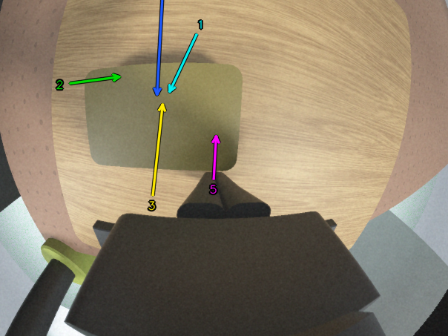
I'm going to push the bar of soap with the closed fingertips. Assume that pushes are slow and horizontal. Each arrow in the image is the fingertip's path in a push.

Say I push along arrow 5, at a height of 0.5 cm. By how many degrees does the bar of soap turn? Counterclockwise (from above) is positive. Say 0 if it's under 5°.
20
